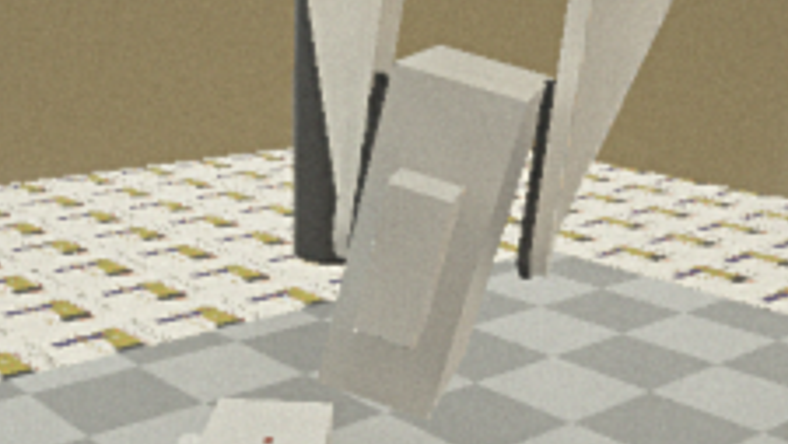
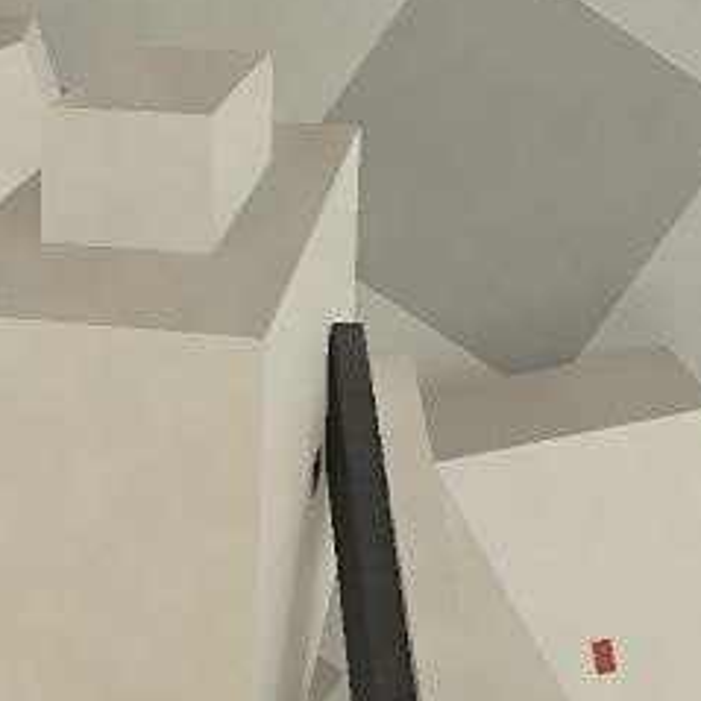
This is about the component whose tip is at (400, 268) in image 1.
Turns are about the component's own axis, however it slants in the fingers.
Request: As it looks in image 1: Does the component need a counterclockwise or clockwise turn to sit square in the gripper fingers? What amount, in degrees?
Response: 12 degrees counterclockwise
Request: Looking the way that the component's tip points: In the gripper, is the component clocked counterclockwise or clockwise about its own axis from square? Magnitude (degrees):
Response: 12 degrees counterclockwise
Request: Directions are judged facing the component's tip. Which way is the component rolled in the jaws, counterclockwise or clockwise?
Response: Clockwise
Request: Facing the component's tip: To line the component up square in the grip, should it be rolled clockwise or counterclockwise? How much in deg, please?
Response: 12 degrees counterclockwise
